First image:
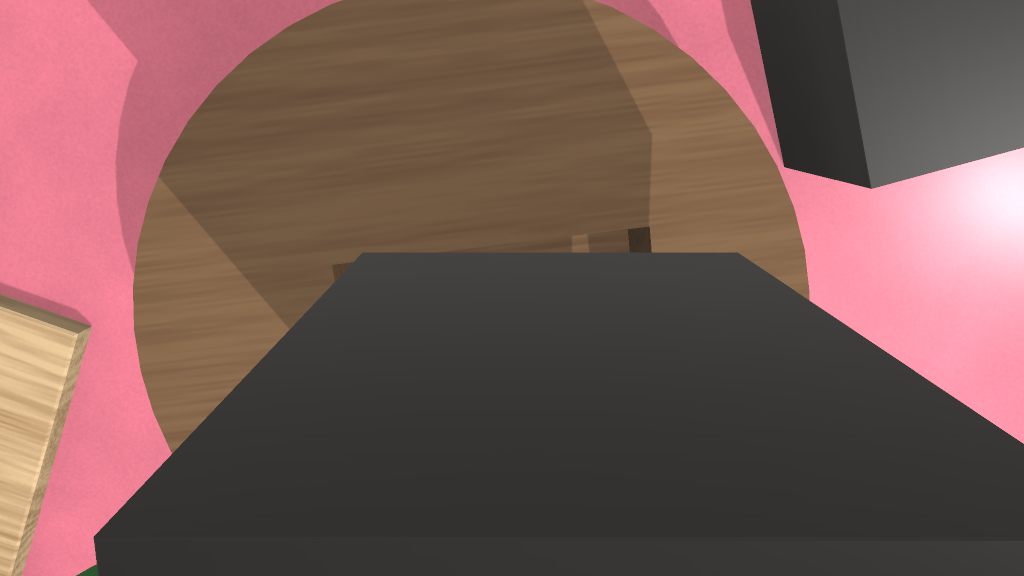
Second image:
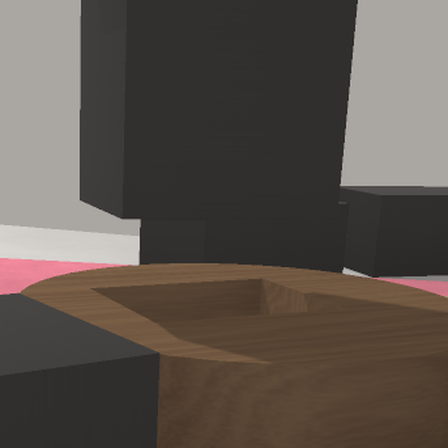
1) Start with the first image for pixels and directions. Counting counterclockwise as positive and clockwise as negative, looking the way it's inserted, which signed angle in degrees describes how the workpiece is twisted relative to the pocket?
-7°

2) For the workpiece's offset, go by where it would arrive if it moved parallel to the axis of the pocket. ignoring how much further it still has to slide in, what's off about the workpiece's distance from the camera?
it's too close

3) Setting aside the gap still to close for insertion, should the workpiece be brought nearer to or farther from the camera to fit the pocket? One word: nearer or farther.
farther

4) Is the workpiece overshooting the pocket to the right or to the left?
right
